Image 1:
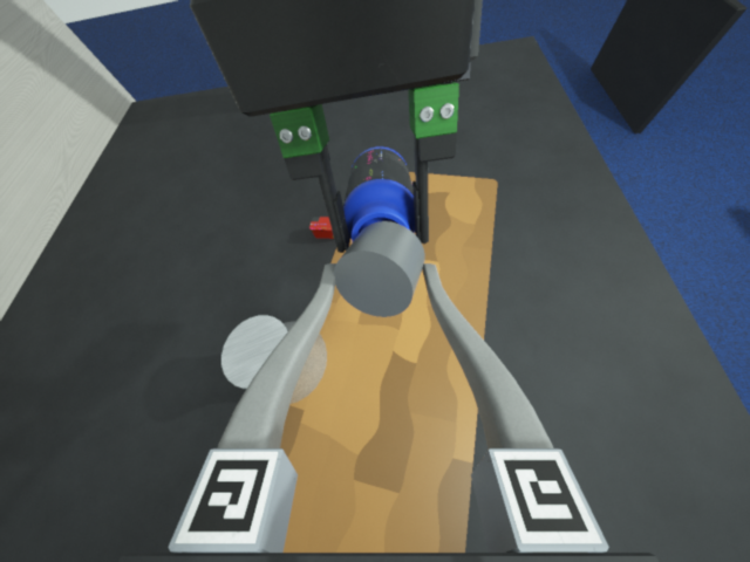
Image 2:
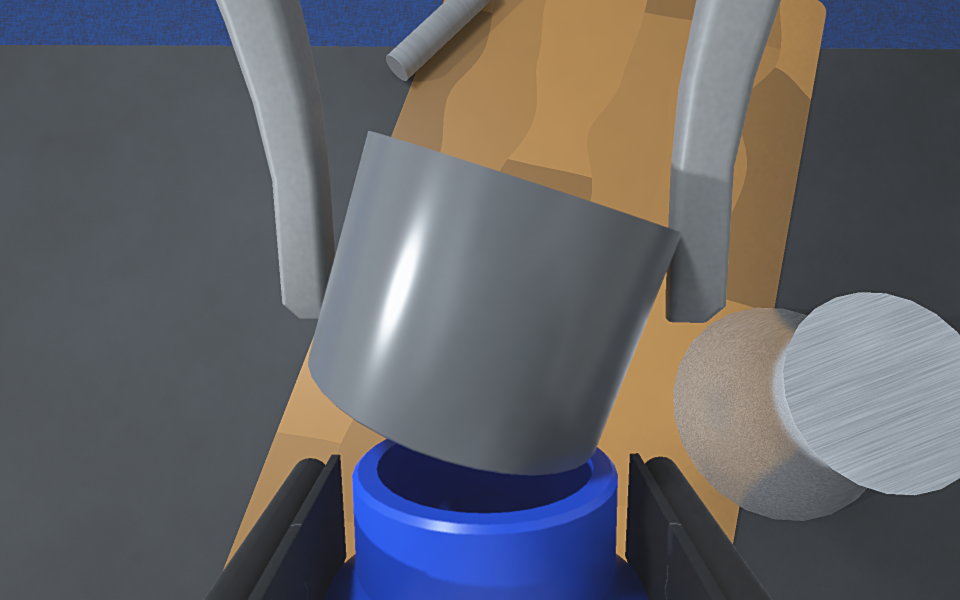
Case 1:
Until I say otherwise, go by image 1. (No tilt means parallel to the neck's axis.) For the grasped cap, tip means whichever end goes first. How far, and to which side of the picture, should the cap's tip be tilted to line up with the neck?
19° to the left
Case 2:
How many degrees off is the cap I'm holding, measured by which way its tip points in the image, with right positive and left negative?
19°
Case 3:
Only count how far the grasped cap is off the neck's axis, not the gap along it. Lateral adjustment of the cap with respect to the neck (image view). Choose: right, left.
Left
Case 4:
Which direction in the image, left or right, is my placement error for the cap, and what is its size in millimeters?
Right, 4.2 mm
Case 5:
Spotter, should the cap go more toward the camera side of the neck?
Yes
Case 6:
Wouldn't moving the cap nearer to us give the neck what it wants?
Yes
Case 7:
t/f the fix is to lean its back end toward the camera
false
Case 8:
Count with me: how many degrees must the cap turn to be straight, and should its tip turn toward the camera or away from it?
3 degrees, toward the camera.
